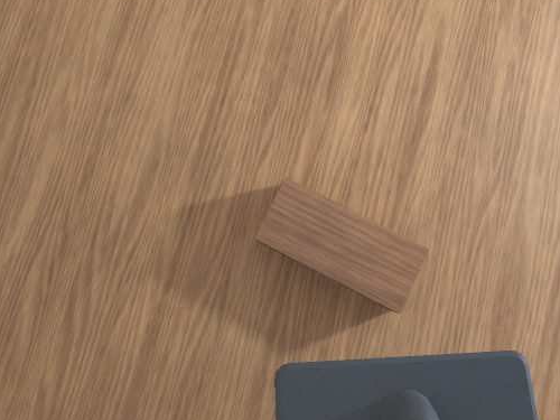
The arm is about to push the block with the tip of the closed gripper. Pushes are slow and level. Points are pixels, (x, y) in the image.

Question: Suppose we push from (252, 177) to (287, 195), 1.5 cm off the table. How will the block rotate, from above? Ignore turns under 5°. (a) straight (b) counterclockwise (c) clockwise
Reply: a
